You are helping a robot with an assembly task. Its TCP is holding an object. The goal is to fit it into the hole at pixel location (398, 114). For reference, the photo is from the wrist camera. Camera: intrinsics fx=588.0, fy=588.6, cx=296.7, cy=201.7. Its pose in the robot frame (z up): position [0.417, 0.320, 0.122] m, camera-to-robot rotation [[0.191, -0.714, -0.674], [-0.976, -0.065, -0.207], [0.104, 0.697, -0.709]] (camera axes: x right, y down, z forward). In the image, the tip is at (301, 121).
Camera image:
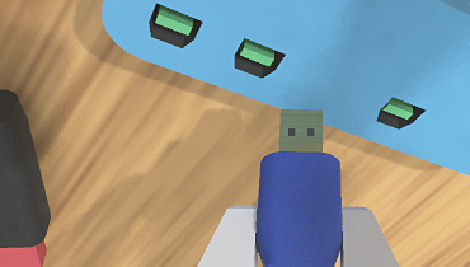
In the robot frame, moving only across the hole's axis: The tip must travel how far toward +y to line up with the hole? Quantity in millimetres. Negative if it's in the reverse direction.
-22.4
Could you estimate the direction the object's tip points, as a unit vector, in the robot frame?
[0.25, -0.08, -0.96]
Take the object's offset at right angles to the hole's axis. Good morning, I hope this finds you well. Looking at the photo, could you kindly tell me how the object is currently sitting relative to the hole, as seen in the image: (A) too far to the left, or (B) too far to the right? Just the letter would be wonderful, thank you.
A
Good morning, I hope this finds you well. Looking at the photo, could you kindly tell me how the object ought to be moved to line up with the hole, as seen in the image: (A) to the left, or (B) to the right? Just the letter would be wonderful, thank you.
B
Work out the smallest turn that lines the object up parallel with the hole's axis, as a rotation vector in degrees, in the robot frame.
[0, 1, 0]
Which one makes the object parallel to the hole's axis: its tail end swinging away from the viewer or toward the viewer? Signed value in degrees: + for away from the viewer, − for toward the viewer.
-1
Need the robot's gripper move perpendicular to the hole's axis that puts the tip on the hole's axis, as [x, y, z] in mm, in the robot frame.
[-4.6, -22.4, 0.4]
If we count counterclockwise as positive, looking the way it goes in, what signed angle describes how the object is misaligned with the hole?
27°
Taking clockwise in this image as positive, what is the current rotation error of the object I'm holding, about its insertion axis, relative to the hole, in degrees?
-27°
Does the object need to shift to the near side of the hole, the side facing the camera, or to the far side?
far
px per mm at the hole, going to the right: 4.7
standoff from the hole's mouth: 9.7 mm
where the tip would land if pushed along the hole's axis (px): (301, 84)
